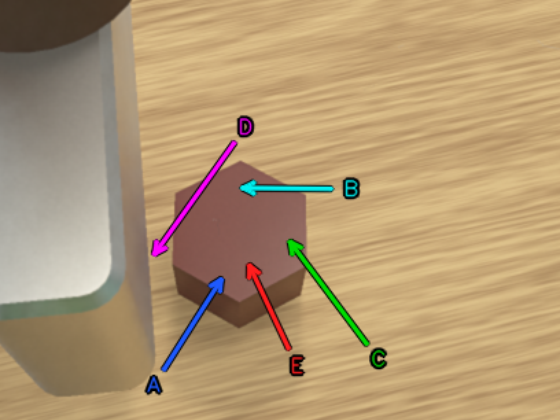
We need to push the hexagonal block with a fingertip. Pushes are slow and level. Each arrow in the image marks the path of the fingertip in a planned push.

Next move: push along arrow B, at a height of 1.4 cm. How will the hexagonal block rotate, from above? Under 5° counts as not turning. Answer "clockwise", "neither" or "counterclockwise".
counterclockwise
